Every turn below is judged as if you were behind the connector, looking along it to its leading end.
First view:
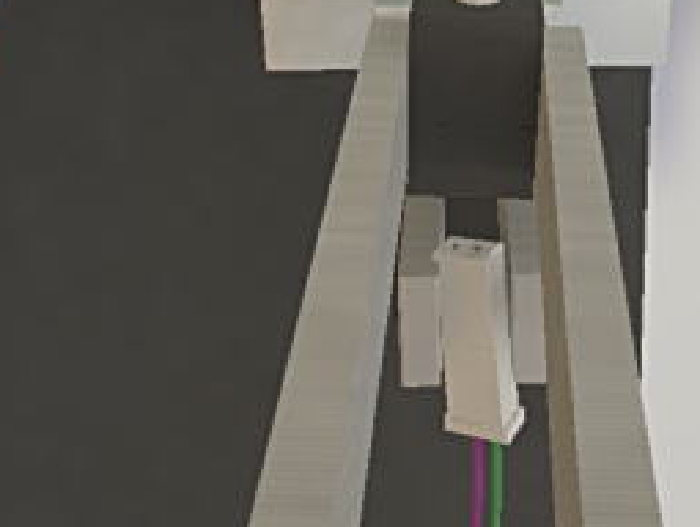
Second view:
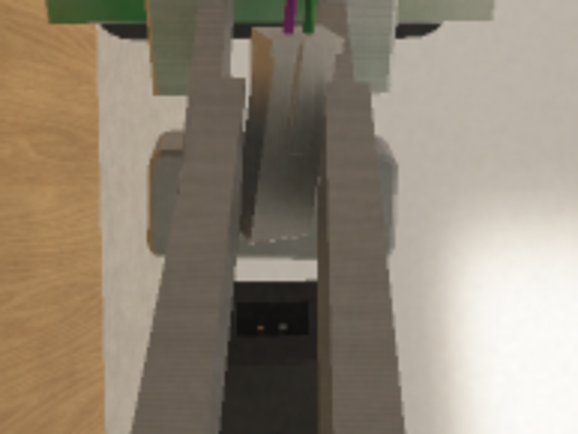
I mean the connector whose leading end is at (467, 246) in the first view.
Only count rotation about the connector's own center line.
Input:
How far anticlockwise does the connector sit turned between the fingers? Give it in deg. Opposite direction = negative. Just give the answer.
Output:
28

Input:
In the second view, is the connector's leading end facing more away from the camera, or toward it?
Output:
Away

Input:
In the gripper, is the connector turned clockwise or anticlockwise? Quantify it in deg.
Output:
Anticlockwise, 28 degrees
